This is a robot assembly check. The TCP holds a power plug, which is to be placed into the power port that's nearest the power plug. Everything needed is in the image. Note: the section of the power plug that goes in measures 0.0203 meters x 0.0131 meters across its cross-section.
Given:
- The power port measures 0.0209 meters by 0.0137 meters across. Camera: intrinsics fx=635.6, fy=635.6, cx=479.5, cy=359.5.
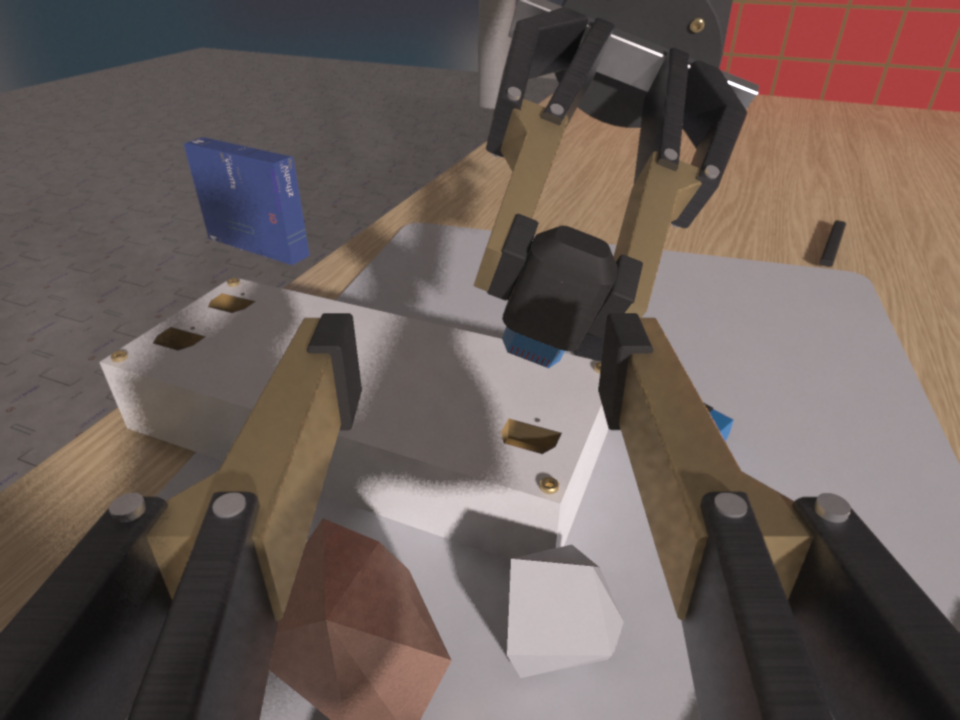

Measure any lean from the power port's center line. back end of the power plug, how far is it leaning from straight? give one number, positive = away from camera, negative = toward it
-9°

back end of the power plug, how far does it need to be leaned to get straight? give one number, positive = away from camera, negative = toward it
+9°

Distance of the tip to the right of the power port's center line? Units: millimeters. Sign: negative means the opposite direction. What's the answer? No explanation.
-1.1

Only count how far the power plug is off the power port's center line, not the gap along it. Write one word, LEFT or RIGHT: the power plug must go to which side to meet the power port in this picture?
RIGHT

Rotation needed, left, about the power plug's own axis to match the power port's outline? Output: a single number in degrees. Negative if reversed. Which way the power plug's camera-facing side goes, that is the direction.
10

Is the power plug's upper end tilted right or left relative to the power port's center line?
Right

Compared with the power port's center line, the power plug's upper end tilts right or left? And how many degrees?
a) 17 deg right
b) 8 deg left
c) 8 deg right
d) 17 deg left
a

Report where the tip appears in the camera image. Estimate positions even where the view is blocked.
(531, 348)

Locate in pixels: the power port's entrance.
(529, 436)

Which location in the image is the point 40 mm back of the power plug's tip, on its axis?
(577, 252)

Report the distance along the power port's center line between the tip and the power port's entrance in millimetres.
38.4 mm

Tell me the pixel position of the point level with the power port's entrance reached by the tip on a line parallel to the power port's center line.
(526, 435)
